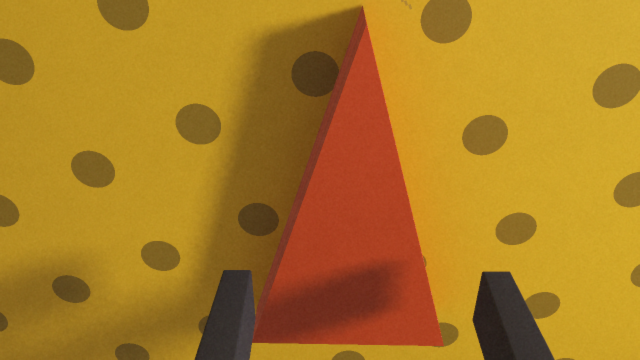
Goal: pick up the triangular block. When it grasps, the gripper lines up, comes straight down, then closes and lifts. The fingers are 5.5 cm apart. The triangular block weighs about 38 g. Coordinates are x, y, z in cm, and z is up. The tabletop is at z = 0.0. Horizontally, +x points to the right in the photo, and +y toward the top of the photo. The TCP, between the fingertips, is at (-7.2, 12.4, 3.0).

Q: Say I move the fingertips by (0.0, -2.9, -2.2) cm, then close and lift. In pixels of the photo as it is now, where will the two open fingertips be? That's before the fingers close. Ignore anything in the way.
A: (266, 316) and (444, 317)

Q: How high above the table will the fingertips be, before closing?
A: 0.8 cm

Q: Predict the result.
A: A finger hits the triangular block on the way in.
